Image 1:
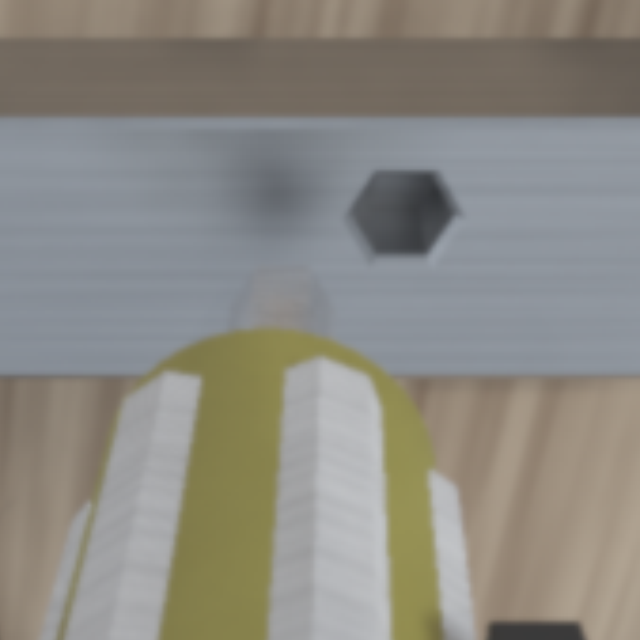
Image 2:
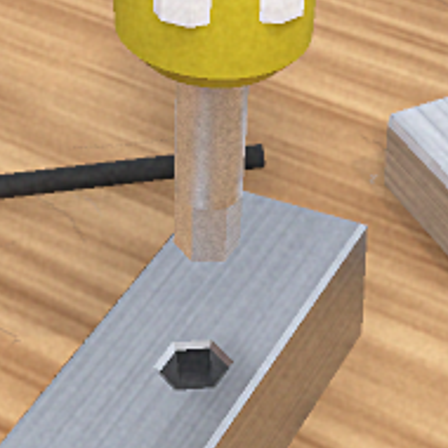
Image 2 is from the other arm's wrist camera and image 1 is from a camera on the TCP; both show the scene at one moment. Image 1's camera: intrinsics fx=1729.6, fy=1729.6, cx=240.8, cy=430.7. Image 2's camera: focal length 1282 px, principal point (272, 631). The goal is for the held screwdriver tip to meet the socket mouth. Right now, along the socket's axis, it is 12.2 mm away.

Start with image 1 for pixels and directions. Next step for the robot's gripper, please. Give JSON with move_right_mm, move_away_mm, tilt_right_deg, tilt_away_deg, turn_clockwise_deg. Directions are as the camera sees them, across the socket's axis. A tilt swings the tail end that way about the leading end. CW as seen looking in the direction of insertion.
{"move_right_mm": 12.8, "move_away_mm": -1.6, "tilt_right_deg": 2, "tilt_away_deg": 4, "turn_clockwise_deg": 0}

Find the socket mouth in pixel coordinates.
(404, 219)

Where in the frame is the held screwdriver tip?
(282, 304)

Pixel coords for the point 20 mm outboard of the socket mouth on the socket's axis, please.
(422, 311)

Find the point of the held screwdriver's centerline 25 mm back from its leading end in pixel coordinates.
(273, 424)

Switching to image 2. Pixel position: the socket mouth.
(193, 364)

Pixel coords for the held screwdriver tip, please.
(206, 246)

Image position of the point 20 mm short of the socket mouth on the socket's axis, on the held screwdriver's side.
(184, 258)

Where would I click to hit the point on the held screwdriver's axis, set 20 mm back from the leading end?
(210, 126)

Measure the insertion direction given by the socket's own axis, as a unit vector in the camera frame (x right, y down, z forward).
[0.02, 0.59, 0.81]

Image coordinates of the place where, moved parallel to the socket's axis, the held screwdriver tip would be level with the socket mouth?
(211, 310)

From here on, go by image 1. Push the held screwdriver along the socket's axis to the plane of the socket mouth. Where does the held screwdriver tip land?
(280, 249)

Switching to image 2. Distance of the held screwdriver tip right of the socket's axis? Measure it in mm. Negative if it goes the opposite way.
3.4

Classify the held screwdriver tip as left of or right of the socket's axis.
Right

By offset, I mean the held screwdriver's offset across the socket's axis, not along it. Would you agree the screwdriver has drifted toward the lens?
No
